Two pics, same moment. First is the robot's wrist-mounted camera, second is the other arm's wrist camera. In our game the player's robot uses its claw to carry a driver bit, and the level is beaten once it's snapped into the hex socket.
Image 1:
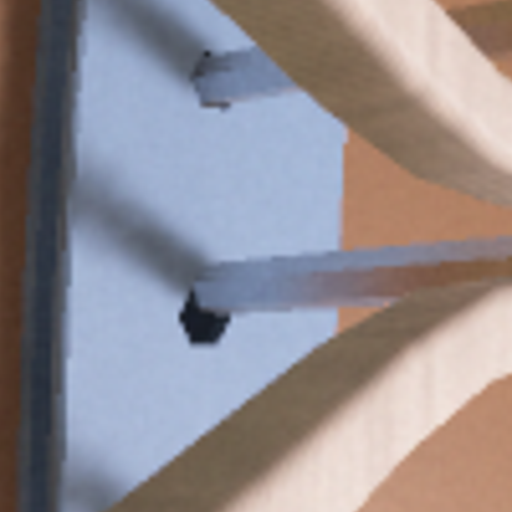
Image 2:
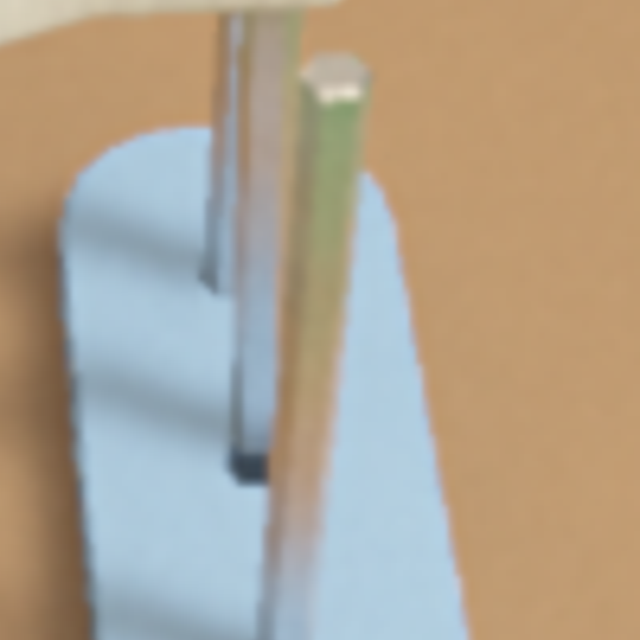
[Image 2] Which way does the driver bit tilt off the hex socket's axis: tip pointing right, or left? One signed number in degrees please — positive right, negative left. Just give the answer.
1.9
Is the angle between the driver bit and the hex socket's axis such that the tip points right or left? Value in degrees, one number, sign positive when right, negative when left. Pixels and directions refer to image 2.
1.9
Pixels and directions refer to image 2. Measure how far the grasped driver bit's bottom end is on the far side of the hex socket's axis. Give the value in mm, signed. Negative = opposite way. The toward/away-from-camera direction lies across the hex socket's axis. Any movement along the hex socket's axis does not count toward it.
2.5
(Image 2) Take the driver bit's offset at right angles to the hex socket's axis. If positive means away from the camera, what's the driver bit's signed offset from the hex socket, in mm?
+2.5 mm
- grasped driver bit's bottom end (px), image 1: (213, 289)
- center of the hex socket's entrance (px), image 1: (204, 317)
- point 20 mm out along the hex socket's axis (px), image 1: (347, 314)
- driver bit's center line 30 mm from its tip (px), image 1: (430, 273)
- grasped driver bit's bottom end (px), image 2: (258, 438)
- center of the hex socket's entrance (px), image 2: (253, 463)
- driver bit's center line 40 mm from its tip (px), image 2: (269, 77)
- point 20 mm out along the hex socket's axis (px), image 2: (267, 295)
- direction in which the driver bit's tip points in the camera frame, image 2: [0.08, 0.70, 0.71]
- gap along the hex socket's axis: 0.2 mm
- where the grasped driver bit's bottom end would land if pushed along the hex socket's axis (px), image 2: (258, 439)
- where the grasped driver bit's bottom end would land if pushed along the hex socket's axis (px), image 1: (211, 289)
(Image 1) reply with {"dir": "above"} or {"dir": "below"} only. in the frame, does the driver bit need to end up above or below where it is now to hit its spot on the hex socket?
{"dir": "below"}
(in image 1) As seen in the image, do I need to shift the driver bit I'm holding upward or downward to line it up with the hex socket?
downward
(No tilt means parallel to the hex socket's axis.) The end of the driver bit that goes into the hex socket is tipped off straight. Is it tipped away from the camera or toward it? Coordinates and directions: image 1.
away
